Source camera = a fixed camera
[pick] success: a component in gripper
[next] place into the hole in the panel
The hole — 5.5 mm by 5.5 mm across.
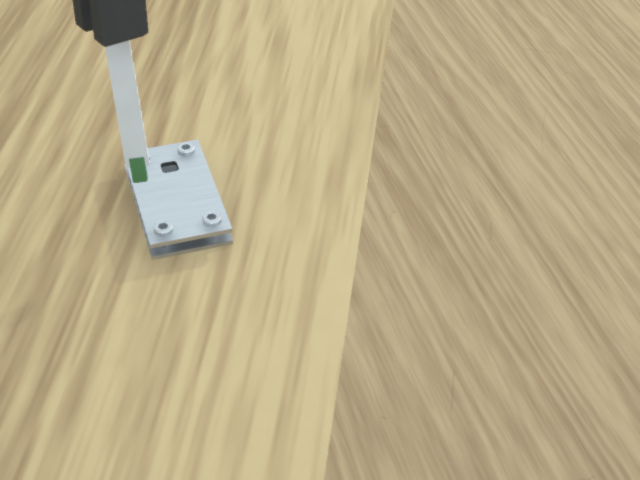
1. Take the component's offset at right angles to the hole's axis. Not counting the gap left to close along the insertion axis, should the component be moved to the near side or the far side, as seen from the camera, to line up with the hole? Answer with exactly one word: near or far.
far
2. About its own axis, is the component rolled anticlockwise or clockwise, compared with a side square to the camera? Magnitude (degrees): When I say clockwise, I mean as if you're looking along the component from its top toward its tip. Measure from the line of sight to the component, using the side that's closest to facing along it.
Can't tell exactly from this view: somewhere between 23° clockwise and 5° anticlockwise. I'd look again from closer, or from another side.
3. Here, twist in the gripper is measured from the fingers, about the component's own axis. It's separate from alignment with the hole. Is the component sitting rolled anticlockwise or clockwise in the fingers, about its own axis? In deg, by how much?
Unclear from this view: somewhere between 42° clockwise and 14° clockwise. A closer look or another angle would help.
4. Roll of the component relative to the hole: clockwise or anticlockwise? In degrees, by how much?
Hard to tell from this view: somewhere between 16° clockwise and 12° anticlockwise. I'd look again from closer, or from another side.
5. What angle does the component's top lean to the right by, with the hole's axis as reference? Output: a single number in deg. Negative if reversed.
-2
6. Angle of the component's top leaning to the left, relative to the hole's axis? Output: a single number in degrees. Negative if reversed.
2
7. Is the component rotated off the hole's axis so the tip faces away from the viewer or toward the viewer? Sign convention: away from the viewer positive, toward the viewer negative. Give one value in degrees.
-15
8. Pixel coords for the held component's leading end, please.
(140, 179)
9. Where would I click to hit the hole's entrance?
(169, 166)
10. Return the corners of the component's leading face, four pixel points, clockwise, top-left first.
(132, 177), (147, 175), (147, 181), (132, 183)
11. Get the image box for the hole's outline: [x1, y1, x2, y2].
[160, 160, 179, 173]
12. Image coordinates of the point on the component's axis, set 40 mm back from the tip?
(120, 59)
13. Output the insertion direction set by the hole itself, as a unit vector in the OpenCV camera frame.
[-0.02, 0.74, 0.68]
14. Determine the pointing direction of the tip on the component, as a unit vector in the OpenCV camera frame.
[0.07, 0.88, 0.47]
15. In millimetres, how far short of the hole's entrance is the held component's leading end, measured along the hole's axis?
15.6 mm
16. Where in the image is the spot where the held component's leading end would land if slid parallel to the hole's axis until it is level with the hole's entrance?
(145, 216)
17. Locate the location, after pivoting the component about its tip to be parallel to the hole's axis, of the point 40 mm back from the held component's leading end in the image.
(126, 73)
